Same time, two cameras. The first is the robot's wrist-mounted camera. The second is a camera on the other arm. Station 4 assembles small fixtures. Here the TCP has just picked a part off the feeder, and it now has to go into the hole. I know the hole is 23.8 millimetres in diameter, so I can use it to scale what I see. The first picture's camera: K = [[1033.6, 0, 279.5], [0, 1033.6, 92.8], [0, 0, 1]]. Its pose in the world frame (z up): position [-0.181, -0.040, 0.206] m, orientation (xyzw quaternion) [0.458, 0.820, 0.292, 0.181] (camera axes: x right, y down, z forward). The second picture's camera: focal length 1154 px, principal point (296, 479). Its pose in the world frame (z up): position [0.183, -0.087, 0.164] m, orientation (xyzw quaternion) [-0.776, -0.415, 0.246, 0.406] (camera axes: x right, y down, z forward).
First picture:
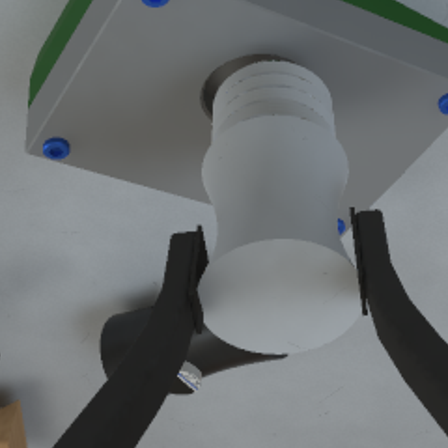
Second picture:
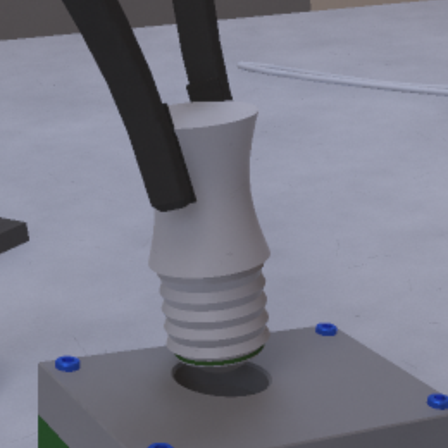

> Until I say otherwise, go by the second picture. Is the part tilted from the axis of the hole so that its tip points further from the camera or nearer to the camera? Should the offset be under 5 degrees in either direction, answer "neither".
neither
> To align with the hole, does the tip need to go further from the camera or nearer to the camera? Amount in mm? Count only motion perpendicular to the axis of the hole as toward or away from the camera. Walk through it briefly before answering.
The second picture: tip at (221, 365), hole at (221, 375)
The first picture: tip at (271, 89), hole at (256, 95)
Let g be the gap along the axis, d the offset away from the second picture's camera, and s the offset to the right in the second picture
s ≈ -0.4 mm
In the second picture it looks 2.5 mm out along the axis: 0.92 g + 0.39 d = 2.5
In the first picture it looks 3.7 mm across the axis (right is positive): 0.92 d + 0.39 s = 3.7
Solving: g = 0.9 mm, d = 4.2 mm
Final answer: 4.2 mm nearer
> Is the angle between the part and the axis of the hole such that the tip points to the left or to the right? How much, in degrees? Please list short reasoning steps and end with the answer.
Tip at (221, 365)
50 mm back along its center line: (199, 167)
If it were straight, that would be at (236, 167)
The difference has a component of 37.2 px to the left
At about 4.32 px/mm, that's 37.2 / 4.32 = 8.6 mm
Its back end leans asin(8.6 / 50) = 10° that way, so its tip points to the right
Final answer: 10 degrees right
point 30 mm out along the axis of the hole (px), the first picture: (271, 198)
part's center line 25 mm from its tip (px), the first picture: (274, 162)
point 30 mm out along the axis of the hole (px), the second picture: (231, 259)
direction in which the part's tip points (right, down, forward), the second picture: [0.07, 0.87, 0.48]
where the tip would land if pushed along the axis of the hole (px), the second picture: (221, 369)
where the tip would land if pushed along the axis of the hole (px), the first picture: (271, 86)
